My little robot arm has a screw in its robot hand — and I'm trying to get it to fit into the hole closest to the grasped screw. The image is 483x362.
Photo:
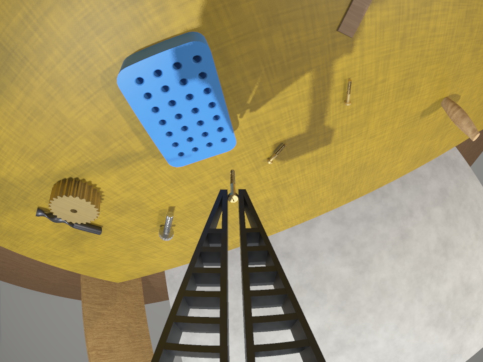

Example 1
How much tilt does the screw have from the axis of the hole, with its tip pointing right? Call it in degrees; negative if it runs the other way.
9
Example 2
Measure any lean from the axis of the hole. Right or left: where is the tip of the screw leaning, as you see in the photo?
right
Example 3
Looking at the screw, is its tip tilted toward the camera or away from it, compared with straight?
away
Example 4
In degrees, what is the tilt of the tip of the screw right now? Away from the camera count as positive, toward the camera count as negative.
+19°
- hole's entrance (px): [224, 140]
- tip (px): [232, 171]
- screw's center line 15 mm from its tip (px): [232, 186]
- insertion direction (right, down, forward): [-0.25, -0.80, 0.55]
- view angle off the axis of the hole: 46 degrees
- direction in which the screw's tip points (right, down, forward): [-0.04, -0.62, 0.79]
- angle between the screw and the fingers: 0 degrees
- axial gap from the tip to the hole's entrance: 27.9 mm
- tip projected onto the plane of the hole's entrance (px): [223, 140]
